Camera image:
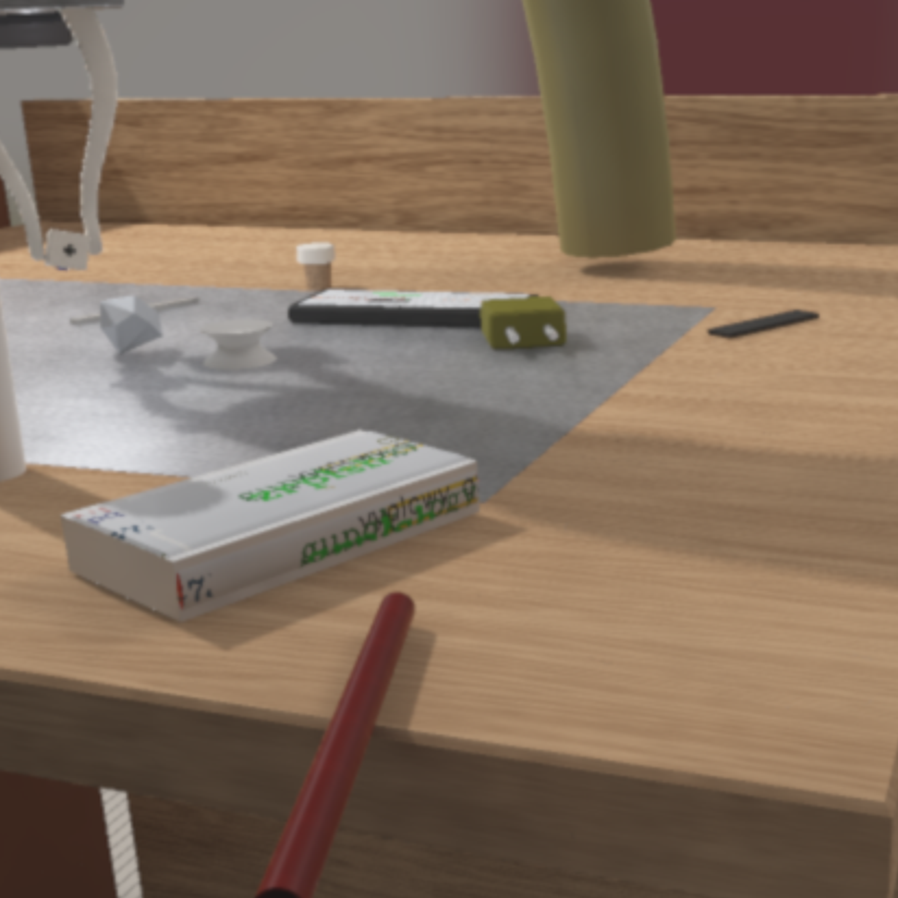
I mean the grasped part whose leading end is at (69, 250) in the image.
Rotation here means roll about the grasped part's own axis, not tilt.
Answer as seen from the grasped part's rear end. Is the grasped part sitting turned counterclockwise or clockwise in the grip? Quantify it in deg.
Counterclockwise, 15.3 degrees

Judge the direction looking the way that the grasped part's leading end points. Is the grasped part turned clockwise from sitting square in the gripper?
No

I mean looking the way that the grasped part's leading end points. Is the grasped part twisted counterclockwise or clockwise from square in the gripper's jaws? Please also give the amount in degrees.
Counterclockwise, 15.3 degrees

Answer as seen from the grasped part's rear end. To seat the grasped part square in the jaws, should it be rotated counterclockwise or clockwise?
Clockwise
